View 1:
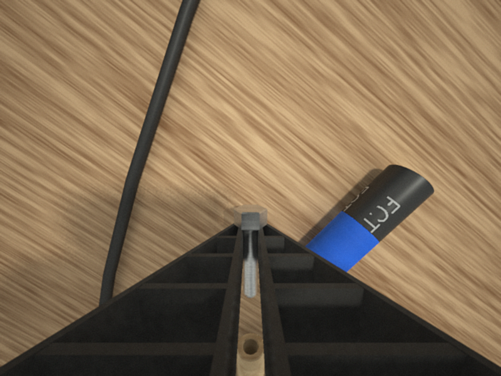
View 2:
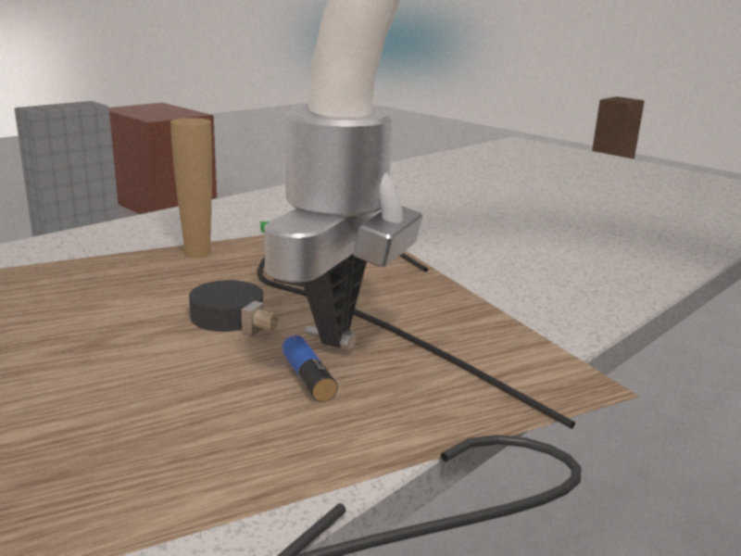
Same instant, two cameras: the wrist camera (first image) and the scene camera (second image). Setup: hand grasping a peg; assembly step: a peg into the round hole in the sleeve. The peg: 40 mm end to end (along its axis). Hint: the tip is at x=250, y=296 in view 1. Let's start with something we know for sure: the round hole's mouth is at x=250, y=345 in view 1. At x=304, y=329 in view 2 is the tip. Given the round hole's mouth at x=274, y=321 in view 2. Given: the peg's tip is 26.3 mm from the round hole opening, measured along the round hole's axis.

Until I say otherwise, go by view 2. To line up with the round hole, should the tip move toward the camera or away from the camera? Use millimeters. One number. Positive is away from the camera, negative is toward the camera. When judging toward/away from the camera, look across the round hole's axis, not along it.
-0.2
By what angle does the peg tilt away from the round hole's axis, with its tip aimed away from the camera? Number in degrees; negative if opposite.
0
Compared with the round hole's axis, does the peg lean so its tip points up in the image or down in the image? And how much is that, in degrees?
up, 1 degree
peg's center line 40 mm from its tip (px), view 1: x=250, y=208
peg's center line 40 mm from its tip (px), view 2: x=352, y=341
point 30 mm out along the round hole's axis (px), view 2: x=308, y=330
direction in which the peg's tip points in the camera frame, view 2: [-0.91, -0.20, 0.37]
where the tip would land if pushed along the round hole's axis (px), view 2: x=274, y=322
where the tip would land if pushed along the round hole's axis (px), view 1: x=250, y=345
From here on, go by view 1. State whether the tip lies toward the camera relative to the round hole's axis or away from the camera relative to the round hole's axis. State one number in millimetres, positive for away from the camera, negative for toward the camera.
0.1
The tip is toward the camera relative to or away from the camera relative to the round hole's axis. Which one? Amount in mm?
away, 0.1 mm
